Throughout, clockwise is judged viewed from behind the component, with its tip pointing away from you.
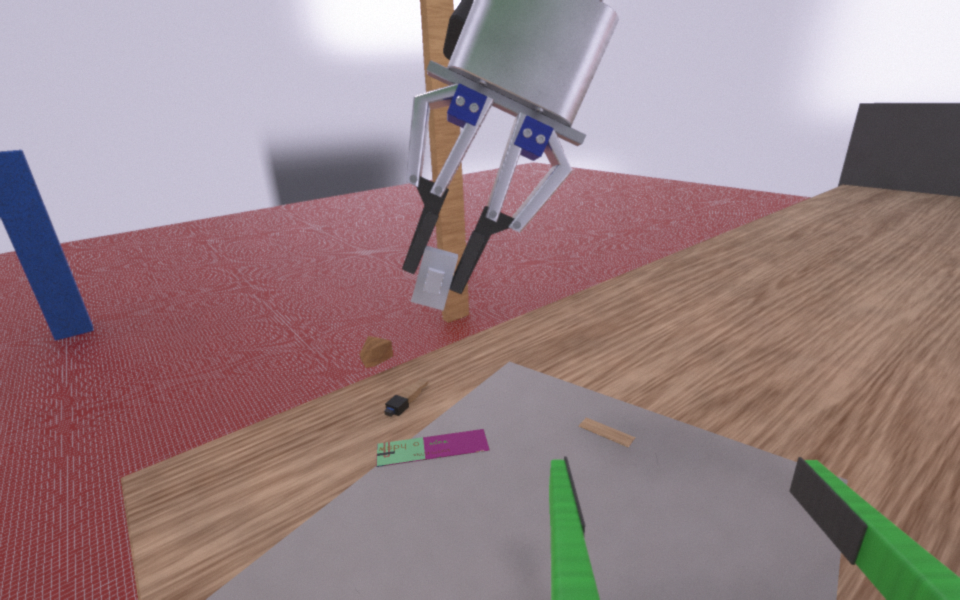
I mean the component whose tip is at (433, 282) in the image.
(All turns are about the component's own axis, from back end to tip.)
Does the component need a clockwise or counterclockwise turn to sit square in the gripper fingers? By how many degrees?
Counterclockwise, 8 degrees
